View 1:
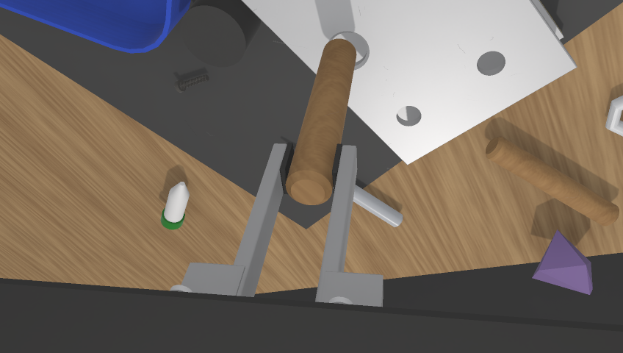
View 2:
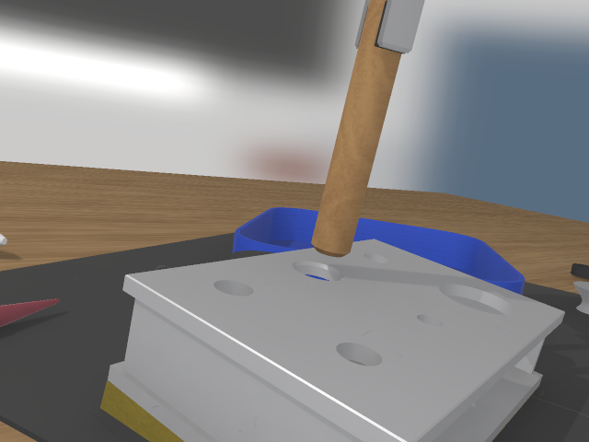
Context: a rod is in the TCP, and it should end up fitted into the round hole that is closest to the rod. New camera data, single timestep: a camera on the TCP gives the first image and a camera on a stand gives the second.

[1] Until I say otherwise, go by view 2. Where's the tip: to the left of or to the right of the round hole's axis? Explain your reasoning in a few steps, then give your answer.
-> Tip at (329, 252), round hole at (318, 270)
Gap along the axis ≈ 6.8 mm
Pushed straight in, it lands at (325, 269)
Its miss has a component of 6.4 px right
Scale that way ≈ 2.74 px/mm
Offset = 6.4 / 2.74 = 2.3 mm
So: right
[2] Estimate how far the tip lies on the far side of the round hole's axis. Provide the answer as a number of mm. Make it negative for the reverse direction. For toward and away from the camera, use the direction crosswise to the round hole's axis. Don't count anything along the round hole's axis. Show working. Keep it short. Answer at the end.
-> View 2: tip at (329, 252), round hole at (318, 270)
View 1: tip at (340, 52), round hole at (347, 51)
Let g be the gap along the axis, d the offset away from view 2's camera, and s the offset to the right in view 2
s ≈ 2.3 mm
In view 2 it looks 7.5 mm out along the axis: 0.96 g + 0.29 d = 7.5
In view 1 it looks -3.2 mm across the axis (right is positive): -0.99 d + 0.11 s = -3.2
Solving: g = 6.8 mm, d = 3.5 mm
So: 3.5
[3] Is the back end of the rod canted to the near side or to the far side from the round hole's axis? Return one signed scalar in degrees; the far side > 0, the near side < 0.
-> 0
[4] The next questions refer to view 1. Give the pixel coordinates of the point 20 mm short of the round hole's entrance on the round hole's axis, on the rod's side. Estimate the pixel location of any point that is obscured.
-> (342, 74)
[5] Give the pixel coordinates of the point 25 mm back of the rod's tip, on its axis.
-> (333, 81)
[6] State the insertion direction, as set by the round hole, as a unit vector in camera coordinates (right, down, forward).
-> [0.15, -0.66, 0.73]
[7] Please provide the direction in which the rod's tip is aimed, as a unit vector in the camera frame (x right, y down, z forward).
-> [0.15, -0.66, 0.73]
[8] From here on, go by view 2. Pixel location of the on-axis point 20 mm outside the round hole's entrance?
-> (331, 217)
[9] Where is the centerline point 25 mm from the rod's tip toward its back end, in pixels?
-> (346, 186)
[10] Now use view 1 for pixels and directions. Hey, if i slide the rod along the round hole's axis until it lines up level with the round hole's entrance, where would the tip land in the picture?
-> (341, 44)
